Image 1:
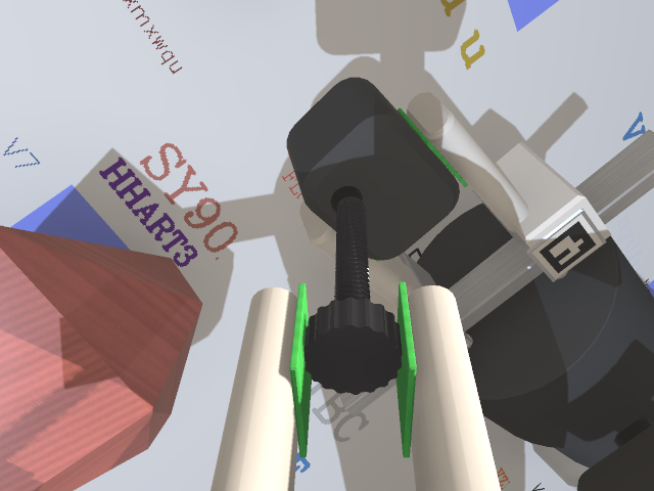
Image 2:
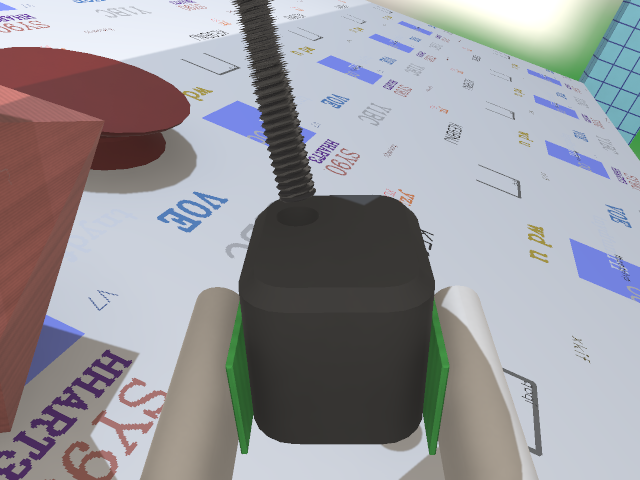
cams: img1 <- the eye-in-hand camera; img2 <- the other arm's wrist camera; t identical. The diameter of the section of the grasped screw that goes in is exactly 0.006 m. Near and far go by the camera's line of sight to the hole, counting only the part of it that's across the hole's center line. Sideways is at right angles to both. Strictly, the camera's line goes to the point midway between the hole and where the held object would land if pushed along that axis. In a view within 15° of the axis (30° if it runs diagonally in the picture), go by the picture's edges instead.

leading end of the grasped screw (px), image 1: [351, 208]
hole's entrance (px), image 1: [346, 200]
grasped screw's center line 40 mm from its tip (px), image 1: [352, 353]
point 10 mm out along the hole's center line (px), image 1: [358, 225]
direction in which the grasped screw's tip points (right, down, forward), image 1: [0.03, -0.58, 0.81]
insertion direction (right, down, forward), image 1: [-0.19, -0.55, 0.82]
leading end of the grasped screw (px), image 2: [298, 196]
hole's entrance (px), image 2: [297, 215]
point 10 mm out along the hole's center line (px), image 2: [294, 156]
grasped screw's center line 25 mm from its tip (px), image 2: [258, 26]
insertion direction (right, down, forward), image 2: [0.02, 0.87, 0.50]
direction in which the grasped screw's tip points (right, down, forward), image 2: [0.20, 0.91, 0.37]
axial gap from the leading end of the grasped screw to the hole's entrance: 3.5 mm
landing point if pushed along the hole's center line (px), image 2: [299, 216]
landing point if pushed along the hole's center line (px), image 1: [347, 199]
